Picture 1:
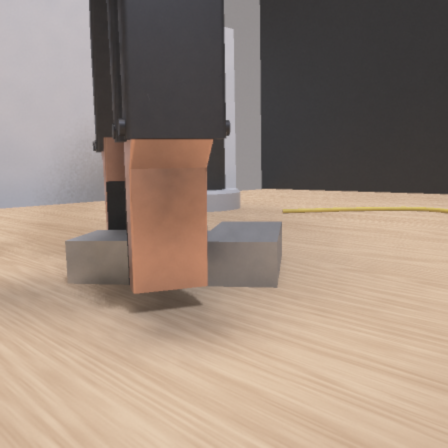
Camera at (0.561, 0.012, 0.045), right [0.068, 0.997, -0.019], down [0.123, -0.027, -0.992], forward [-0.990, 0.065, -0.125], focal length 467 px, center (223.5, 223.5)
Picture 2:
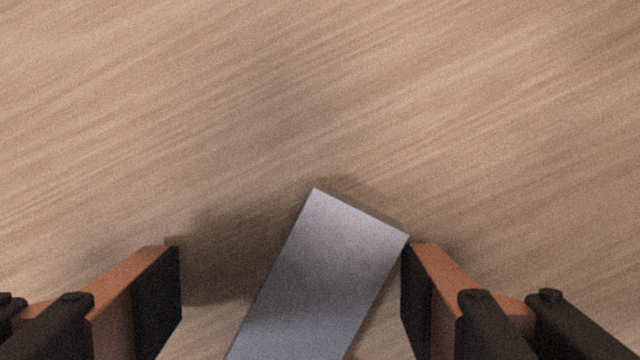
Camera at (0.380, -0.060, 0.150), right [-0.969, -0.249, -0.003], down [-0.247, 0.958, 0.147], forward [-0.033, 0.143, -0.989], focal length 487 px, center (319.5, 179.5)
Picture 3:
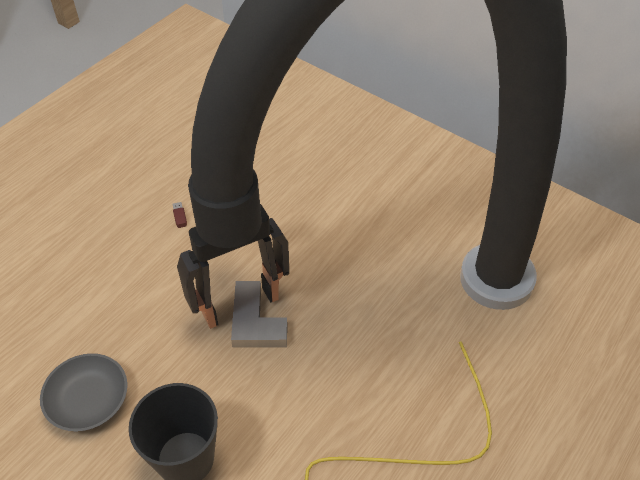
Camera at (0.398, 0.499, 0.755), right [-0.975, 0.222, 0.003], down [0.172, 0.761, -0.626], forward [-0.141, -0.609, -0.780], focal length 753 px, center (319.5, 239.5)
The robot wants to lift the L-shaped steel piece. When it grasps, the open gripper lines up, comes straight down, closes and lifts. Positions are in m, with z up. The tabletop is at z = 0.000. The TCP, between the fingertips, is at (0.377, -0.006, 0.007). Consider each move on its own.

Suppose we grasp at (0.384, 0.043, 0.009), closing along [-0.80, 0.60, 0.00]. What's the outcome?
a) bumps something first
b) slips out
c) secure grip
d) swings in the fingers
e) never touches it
b

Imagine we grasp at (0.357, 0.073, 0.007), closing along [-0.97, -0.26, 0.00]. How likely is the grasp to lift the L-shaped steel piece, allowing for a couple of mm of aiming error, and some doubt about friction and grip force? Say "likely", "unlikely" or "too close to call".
unlikely

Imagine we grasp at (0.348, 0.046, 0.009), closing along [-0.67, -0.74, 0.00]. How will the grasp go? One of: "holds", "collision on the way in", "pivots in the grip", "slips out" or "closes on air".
pivots in the grip

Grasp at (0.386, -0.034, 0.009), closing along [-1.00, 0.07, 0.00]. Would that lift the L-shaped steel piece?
No.

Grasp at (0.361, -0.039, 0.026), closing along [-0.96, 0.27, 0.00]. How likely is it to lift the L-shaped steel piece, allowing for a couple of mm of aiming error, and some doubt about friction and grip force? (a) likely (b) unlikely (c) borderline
b

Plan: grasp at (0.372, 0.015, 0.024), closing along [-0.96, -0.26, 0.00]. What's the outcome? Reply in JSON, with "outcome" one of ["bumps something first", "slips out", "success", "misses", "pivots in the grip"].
{"outcome": "misses"}

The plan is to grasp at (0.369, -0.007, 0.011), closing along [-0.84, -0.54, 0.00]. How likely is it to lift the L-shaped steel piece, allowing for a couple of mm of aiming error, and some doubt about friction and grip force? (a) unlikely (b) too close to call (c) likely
b

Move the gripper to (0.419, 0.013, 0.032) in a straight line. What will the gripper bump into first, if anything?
The L-shaped steel piece
